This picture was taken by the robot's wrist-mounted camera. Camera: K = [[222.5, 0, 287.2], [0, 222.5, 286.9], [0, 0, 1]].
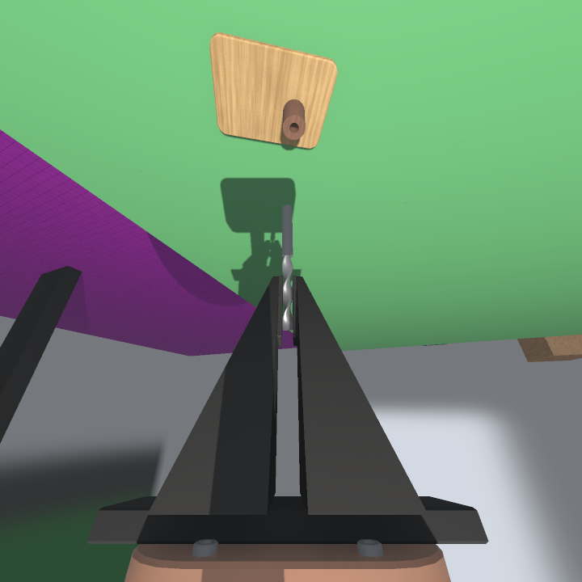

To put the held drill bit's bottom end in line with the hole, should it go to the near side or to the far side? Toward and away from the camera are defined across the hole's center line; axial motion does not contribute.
Near side
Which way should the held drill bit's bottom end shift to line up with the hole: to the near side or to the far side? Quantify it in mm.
Near side, 4.0 mm
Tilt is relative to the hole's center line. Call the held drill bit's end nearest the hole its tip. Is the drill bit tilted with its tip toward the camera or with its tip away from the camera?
It's tilted 7.6° with its tip toward the camera.
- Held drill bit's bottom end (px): (287, 207)
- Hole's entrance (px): (294, 128)
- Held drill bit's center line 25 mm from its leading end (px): (287, 246)
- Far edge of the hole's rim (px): (294, 133)
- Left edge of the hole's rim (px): (289, 128)
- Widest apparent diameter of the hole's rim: 10 px
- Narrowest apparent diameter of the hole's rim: 9 px
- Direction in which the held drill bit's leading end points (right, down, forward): [-0.01, -0.95, 0.32]
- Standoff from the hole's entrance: 69.8 mm
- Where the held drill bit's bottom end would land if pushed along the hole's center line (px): (287, 134)
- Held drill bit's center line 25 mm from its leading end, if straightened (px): (287, 243)
